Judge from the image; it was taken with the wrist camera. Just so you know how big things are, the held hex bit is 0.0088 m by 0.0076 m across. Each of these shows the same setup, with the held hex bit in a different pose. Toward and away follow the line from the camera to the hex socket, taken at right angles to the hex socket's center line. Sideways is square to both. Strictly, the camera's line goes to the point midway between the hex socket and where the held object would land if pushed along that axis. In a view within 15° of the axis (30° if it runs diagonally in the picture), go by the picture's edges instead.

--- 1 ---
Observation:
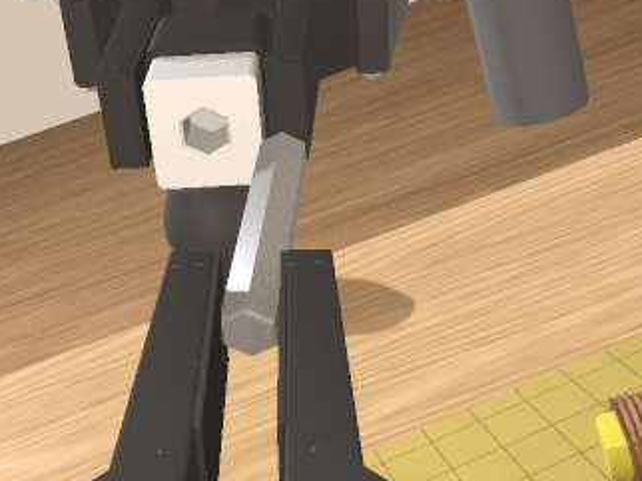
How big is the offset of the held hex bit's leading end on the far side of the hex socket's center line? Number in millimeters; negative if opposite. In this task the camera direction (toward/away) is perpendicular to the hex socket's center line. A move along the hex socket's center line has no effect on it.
-2.7

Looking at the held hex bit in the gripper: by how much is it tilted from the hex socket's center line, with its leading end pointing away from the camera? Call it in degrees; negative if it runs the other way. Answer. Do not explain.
-7

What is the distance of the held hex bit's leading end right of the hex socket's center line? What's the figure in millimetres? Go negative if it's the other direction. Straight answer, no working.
14.0

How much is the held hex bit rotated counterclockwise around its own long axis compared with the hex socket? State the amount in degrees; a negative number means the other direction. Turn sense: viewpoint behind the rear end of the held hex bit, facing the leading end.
0

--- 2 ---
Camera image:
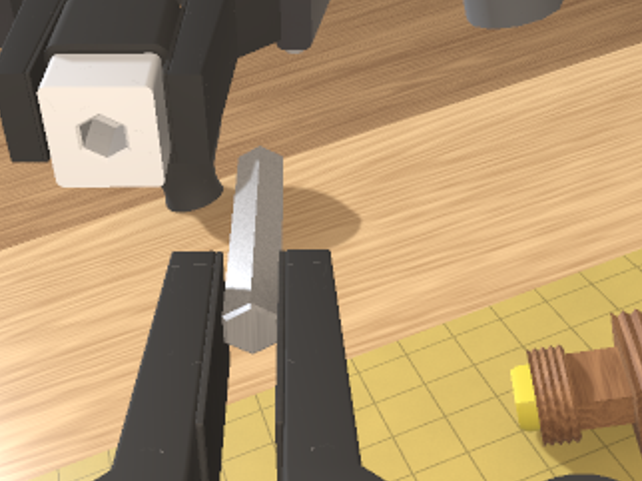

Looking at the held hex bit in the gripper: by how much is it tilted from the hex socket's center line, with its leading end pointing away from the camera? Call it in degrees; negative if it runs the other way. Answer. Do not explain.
7

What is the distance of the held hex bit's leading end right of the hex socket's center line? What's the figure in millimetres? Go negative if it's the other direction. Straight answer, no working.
28.1

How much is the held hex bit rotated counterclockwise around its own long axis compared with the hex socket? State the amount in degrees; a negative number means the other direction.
0

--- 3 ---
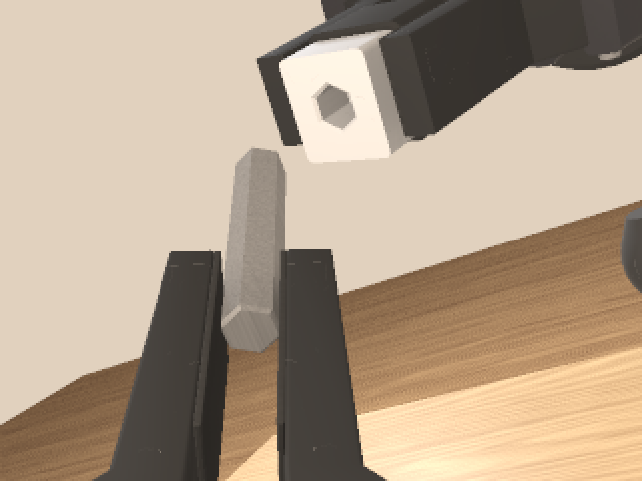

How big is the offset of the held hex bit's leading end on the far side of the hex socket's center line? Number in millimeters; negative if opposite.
0.6

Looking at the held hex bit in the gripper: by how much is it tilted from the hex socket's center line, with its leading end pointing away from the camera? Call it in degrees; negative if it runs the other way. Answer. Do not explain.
27

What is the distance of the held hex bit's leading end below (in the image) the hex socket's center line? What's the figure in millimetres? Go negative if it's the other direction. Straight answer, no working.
1.5

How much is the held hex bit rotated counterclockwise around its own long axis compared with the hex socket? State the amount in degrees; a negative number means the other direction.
-2

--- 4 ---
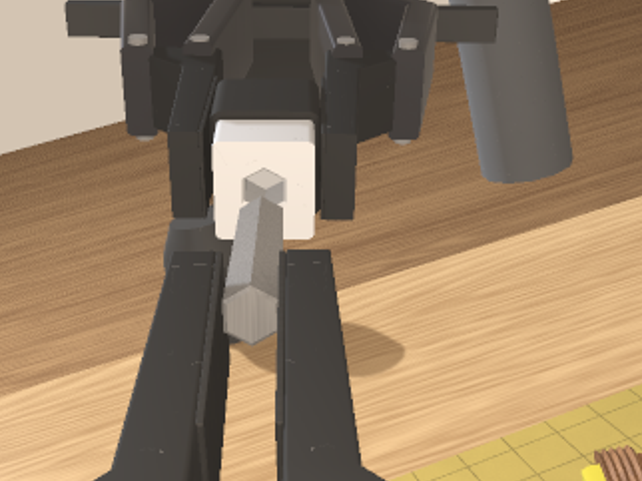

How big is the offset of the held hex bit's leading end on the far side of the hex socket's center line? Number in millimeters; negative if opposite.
-4.1

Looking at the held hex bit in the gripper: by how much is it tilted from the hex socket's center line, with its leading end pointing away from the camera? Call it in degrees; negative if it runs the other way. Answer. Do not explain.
11

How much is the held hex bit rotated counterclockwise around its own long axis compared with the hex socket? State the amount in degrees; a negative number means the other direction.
1

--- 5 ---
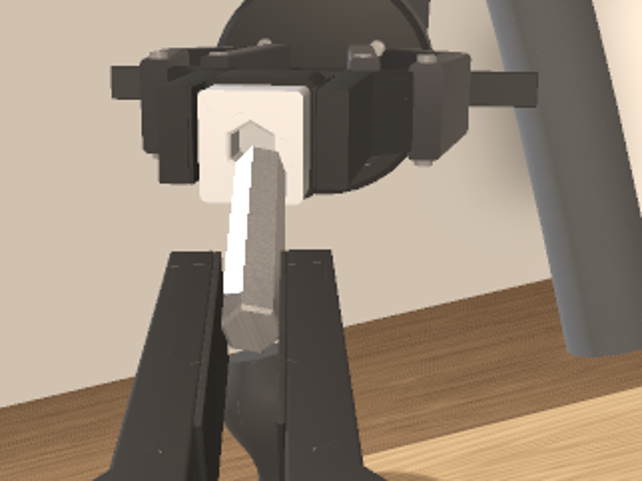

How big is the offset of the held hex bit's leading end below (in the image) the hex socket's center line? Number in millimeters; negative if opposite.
0.9

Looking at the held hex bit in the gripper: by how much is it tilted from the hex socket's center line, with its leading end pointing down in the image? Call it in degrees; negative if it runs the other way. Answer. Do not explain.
-19

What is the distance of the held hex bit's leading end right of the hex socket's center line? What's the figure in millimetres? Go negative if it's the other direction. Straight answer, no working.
4.4

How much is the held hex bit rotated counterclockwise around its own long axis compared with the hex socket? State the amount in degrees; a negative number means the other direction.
17

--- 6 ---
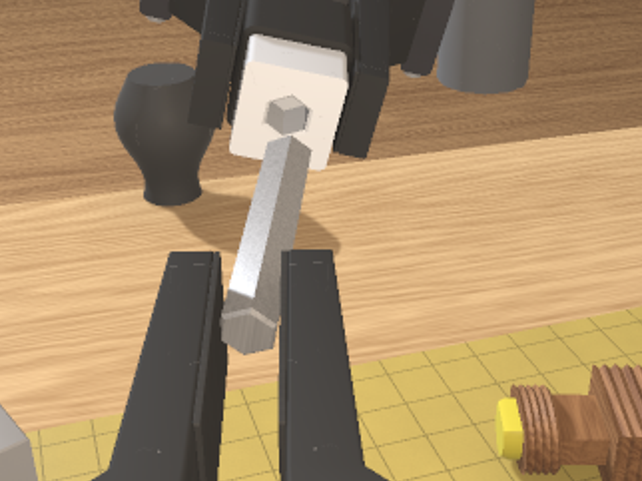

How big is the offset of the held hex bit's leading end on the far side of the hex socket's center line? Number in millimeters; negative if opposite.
-7.2

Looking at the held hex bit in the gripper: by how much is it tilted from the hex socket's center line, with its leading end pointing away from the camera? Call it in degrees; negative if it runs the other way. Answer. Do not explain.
1

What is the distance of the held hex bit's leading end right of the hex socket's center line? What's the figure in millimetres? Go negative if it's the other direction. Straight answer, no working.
0.5

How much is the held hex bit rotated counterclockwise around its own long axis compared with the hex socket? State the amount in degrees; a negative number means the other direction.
4

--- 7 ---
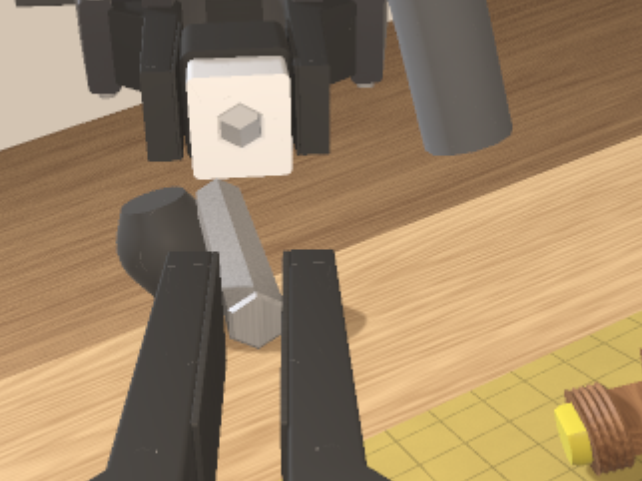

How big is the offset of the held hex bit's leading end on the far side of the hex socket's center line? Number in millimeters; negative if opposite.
3.2

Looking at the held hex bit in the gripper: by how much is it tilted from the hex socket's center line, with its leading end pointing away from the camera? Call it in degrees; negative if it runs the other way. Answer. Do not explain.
5

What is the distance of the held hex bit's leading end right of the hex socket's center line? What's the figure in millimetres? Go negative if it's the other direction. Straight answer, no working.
-5.2

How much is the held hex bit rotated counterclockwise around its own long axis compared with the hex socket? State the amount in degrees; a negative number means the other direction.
0

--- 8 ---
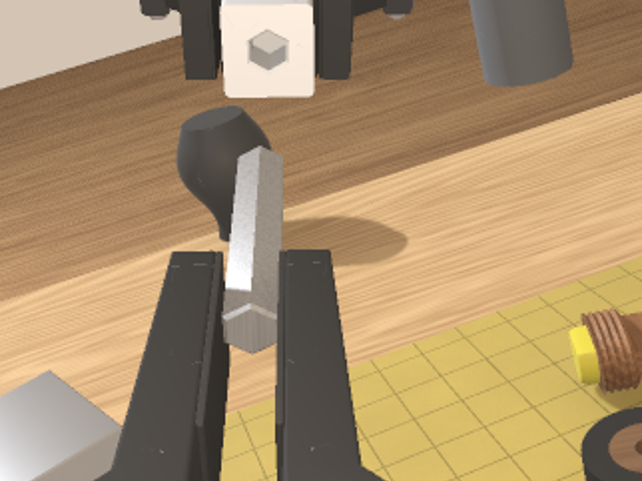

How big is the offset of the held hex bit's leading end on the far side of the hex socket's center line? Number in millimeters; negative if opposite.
0.0

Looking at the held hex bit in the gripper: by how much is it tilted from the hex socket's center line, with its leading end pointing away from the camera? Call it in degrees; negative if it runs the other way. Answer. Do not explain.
0

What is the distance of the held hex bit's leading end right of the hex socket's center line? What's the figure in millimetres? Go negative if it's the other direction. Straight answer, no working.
0.0

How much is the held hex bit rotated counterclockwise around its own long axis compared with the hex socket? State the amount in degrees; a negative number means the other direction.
0
